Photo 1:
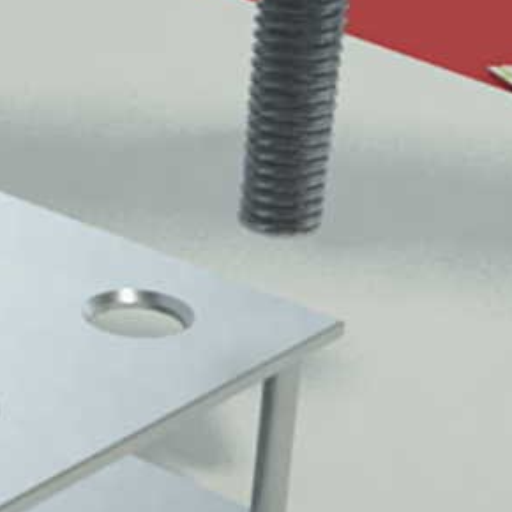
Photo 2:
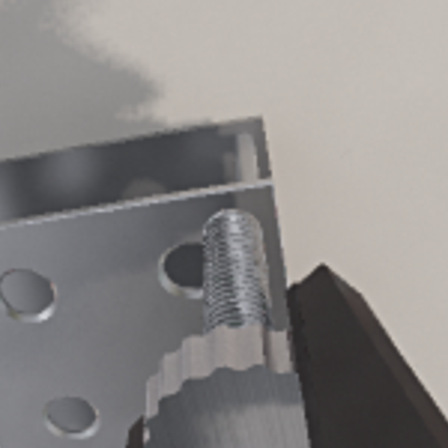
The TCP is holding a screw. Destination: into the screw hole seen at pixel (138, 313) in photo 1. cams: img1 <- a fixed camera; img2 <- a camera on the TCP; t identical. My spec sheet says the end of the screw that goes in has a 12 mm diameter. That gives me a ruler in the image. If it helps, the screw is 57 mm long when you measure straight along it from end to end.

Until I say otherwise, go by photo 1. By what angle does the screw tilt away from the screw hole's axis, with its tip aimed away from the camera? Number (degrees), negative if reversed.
0
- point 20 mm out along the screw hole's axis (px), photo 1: [148, 171]
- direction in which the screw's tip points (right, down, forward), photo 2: [-0.04, -0.55, 0.84]
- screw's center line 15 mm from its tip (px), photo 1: [290, 115]
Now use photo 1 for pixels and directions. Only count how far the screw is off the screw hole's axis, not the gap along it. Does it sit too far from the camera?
Yes.
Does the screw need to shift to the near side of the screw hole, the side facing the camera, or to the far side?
near
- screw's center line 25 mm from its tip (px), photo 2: [237, 309]
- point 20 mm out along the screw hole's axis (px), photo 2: [190, 326]
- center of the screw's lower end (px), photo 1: [279, 222]
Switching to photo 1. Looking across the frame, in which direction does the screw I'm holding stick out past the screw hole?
To the right.
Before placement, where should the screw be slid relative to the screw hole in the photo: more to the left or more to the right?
It should be slid more to the left.
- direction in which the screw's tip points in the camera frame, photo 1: [-0.08, 0.91, 0.40]
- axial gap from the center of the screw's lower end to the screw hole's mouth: 12.1 mm
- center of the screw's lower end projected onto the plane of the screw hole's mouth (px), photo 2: [230, 204]
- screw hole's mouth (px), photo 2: [191, 270]
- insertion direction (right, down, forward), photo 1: [-0.08, 0.91, 0.40]
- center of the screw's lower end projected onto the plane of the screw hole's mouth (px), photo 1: [271, 305]
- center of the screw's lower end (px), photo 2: [232, 234]
